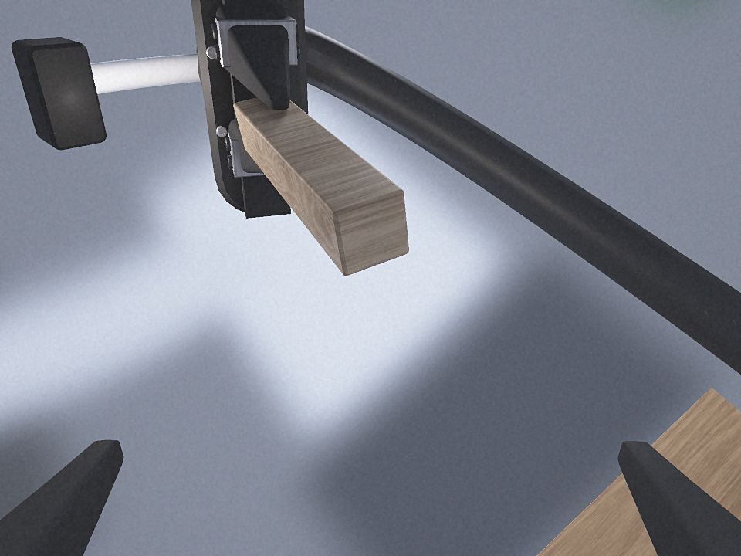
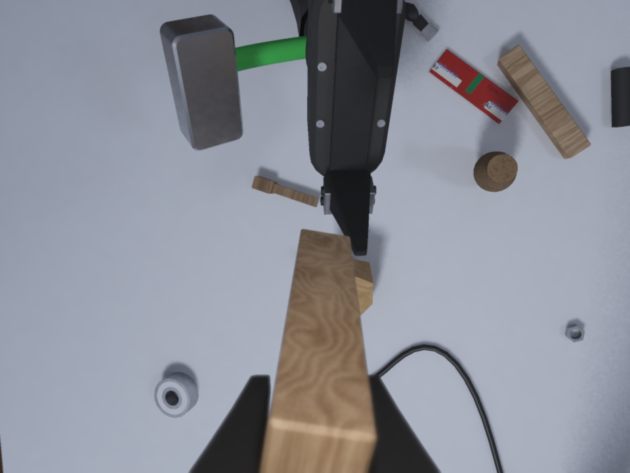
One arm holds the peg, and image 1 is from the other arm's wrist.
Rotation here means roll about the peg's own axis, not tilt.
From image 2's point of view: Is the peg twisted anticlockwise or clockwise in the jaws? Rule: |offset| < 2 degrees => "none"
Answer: Clockwise
